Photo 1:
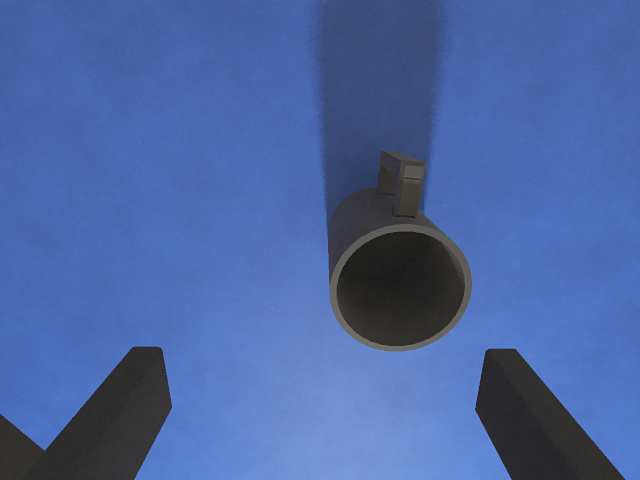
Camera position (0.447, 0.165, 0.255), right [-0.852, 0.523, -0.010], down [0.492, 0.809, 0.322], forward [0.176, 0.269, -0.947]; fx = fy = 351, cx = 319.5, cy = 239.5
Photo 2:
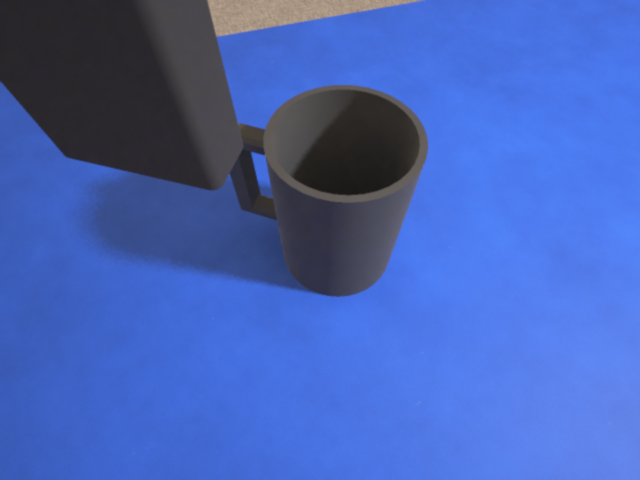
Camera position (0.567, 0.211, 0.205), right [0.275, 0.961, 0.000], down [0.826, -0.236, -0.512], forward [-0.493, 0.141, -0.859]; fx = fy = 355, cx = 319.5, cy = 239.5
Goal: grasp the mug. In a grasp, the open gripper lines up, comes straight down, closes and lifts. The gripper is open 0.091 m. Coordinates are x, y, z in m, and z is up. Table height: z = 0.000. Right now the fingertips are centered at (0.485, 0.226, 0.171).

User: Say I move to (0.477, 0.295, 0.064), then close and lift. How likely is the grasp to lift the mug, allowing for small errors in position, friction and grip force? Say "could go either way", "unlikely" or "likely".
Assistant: unlikely

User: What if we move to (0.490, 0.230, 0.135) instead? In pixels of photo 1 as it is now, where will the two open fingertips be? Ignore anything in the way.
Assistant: (202, 328) and (432, 330)

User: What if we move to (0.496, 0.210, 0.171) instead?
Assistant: (102, 358) and (419, 360)
